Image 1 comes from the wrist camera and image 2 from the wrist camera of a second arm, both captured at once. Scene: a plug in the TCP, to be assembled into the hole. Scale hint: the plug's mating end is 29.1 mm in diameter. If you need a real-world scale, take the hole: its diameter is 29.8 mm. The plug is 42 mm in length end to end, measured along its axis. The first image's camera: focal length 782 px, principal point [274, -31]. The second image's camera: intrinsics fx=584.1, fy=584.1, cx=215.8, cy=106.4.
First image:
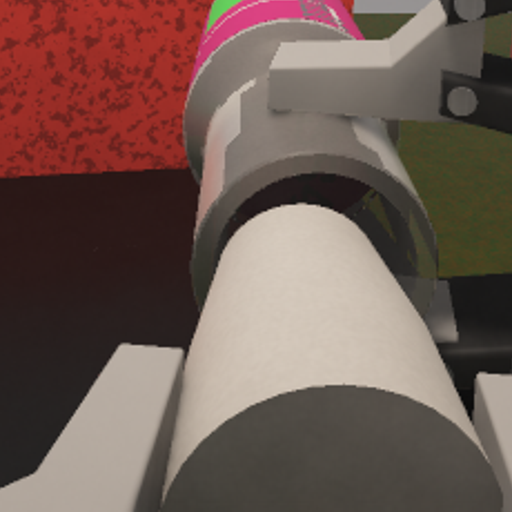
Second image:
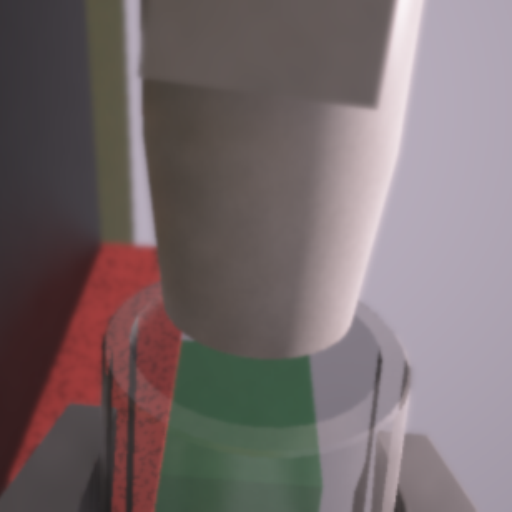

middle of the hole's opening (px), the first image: [315, 270]
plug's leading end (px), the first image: [298, 281]
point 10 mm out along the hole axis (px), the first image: [322, 310]
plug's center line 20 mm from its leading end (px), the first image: [310, 376]
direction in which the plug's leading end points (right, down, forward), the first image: [-0.04, -0.15, 0.99]
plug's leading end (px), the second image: [256, 300]
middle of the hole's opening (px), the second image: [254, 336]
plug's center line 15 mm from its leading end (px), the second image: [264, 185]
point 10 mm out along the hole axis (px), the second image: [260, 259]
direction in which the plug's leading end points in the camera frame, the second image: [-0.05, 0.98, 0.21]
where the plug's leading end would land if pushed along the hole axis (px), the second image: [255, 323]
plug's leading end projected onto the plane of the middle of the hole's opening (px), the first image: [297, 269]
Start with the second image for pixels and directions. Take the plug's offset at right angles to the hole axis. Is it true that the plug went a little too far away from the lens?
Yes
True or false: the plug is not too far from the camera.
False
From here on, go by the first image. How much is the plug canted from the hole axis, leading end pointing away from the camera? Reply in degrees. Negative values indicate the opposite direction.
0
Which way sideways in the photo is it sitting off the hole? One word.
left
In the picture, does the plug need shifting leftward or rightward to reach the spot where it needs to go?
It needs shifting rightward.
